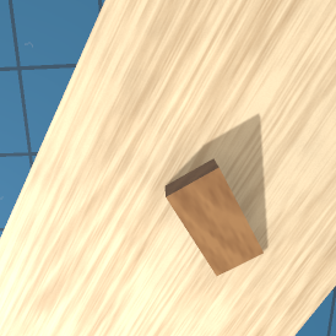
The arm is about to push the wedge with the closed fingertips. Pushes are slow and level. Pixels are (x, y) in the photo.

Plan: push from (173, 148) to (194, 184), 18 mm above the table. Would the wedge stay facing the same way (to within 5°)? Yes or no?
Yes
